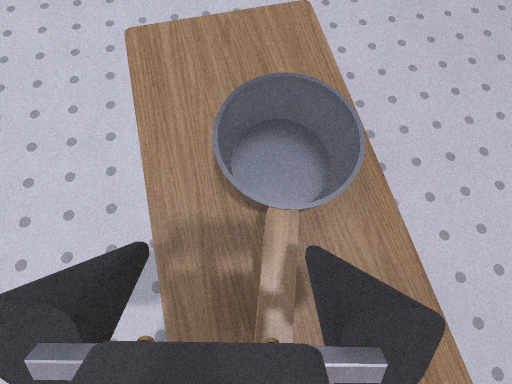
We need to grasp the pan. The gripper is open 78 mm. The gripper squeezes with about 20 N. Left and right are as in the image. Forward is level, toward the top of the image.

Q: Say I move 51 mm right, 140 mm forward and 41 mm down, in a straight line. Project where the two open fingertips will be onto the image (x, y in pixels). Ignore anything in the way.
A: [252, 78] and [346, 81]

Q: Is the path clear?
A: No.

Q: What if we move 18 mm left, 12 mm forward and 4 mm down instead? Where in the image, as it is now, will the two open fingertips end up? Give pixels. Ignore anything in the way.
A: [118, 227] and [268, 230]

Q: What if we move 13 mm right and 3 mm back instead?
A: [174, 255] and [331, 259]
